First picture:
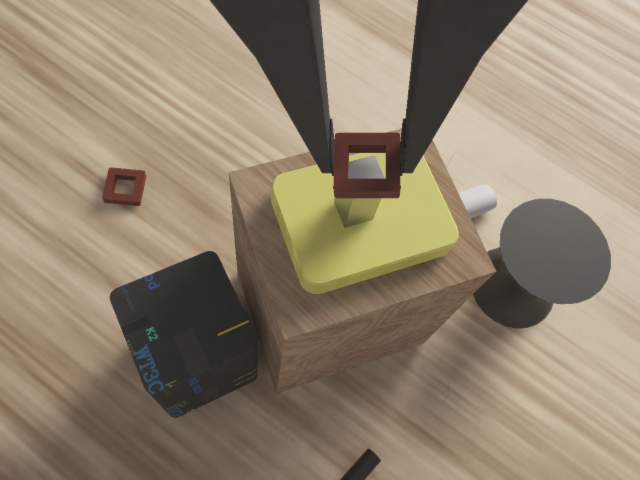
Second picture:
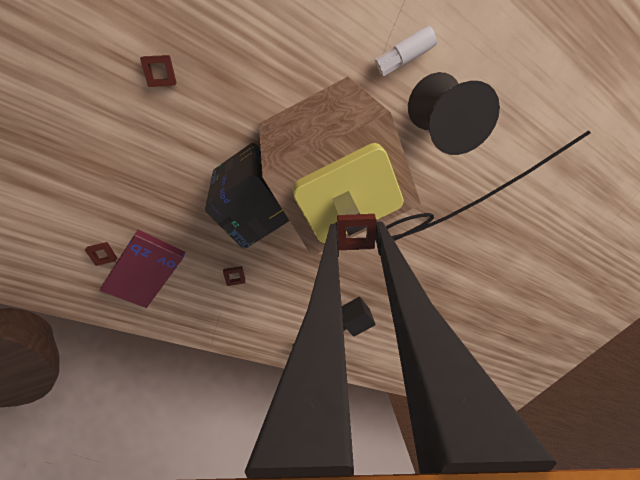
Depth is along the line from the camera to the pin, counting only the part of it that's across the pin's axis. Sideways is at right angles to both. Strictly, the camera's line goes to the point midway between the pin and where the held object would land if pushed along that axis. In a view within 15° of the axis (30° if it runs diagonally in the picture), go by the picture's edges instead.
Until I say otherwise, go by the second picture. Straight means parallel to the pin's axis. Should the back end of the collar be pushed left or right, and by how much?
Right, 9.6°
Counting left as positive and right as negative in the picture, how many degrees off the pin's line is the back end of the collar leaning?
9.6°
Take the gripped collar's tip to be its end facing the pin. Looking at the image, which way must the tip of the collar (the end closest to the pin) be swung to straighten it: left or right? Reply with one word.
left
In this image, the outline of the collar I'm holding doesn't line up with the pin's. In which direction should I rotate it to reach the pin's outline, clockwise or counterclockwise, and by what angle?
Counterclockwise, 21.5°.
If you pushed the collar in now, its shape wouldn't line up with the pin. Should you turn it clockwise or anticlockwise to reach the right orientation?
Turn it anticlockwise.
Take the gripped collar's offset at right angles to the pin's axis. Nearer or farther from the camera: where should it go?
nearer
